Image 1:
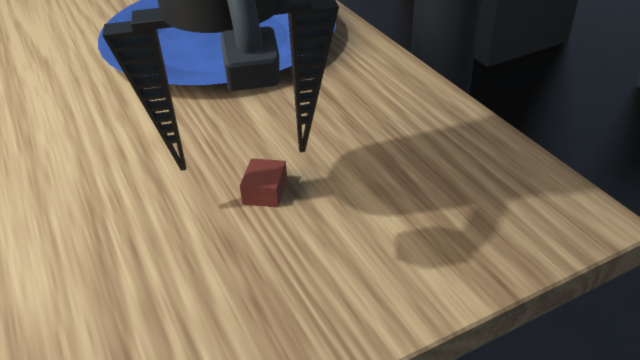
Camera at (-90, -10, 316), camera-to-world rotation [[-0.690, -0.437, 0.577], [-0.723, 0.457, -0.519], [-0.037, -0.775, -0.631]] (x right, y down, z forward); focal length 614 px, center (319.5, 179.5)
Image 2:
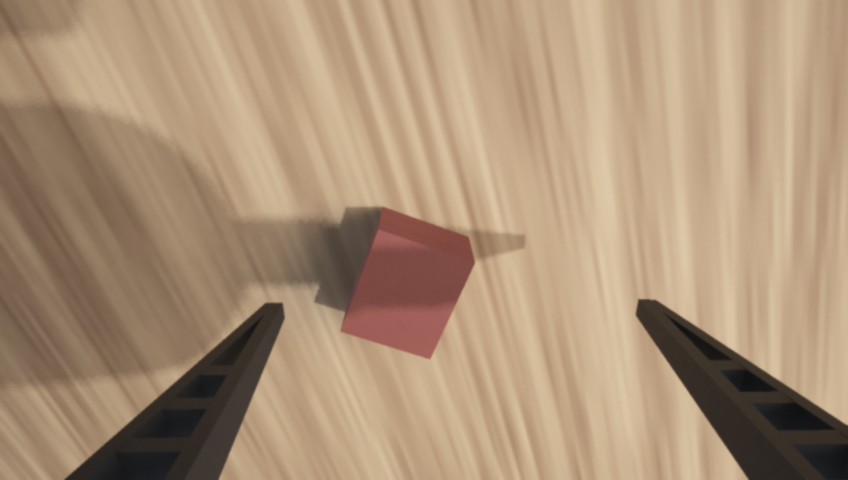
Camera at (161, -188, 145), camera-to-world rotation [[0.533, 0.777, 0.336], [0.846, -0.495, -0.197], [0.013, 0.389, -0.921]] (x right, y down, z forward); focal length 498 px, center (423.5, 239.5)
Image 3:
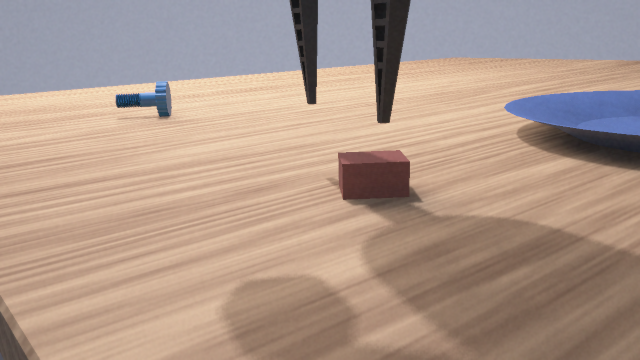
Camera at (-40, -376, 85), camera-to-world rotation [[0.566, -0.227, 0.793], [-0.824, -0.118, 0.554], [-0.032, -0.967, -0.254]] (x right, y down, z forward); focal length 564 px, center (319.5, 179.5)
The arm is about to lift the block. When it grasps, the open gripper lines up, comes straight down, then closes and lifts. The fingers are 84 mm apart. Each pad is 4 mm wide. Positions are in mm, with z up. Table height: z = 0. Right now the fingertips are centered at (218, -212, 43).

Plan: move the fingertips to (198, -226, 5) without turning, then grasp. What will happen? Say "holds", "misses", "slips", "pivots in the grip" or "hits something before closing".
slips
